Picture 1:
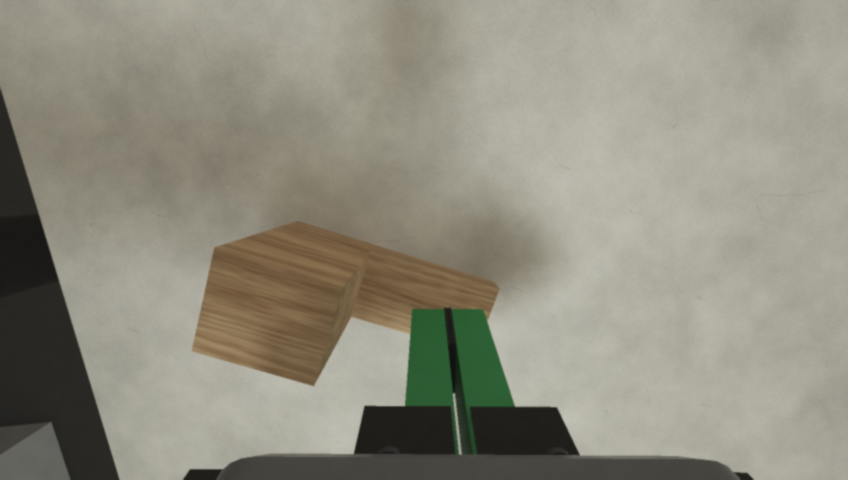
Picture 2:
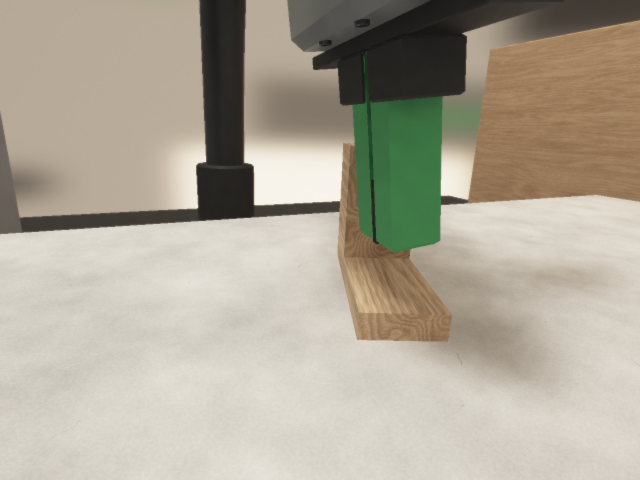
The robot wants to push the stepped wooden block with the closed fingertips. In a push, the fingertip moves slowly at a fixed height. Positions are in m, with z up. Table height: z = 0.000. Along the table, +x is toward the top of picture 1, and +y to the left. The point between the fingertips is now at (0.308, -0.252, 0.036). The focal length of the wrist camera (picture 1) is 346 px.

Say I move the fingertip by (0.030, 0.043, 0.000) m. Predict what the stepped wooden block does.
It slides, and turns counterclockwise by about 20° (seen from above).

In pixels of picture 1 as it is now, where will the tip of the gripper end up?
(346, 263)

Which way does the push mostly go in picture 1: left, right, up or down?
left

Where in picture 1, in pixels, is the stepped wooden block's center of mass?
(333, 289)

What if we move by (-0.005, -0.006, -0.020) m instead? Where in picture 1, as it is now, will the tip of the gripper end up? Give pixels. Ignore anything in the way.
(456, 322)

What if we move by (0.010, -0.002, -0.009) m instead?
(450, 301)
